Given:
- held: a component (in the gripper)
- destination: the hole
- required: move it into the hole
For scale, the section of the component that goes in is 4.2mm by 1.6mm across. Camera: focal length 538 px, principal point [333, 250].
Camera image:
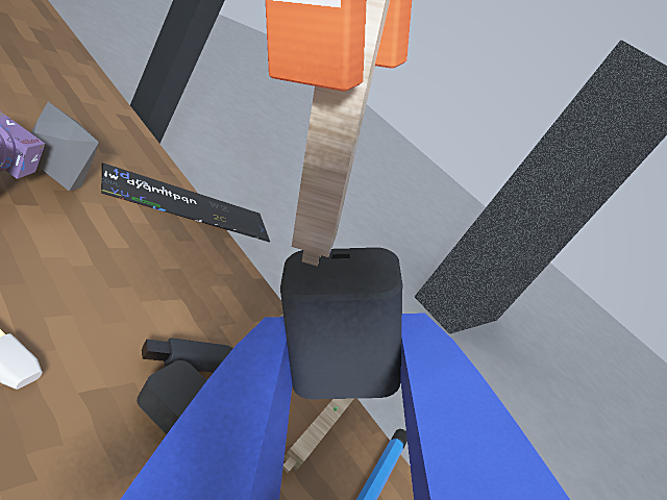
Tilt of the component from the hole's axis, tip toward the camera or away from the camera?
away
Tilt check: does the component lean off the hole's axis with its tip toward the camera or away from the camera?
away
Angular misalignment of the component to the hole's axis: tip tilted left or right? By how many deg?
left, 11°
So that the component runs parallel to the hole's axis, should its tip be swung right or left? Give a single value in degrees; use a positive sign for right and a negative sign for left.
11
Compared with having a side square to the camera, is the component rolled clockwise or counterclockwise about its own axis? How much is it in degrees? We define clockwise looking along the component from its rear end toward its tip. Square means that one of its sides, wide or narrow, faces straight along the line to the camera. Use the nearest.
Unclear from this view: somewhere between 31° clockwise and 2° clockwise. I'd look again from closer, or from another side.
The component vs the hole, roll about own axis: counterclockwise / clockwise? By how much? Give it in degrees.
Can't tell exactly from this view: somewhere between 31° clockwise and 2° clockwise. A closer look or another angle would help.
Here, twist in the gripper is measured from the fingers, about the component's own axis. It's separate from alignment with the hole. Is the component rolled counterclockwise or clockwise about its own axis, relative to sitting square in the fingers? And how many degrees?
Can't tell exactly from this view: somewhere between 7° clockwise and 22° counterclockwise. A closer look or another angle would help.
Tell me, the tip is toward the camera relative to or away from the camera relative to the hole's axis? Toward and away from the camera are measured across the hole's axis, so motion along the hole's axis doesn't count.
toward
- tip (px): [310, 261]
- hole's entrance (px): [340, 256]
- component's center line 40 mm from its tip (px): [335, 128]
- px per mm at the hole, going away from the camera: 2.0
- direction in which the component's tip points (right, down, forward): [-0.16, 0.68, 0.71]
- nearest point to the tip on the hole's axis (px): [340, 246]
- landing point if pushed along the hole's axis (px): [311, 271]
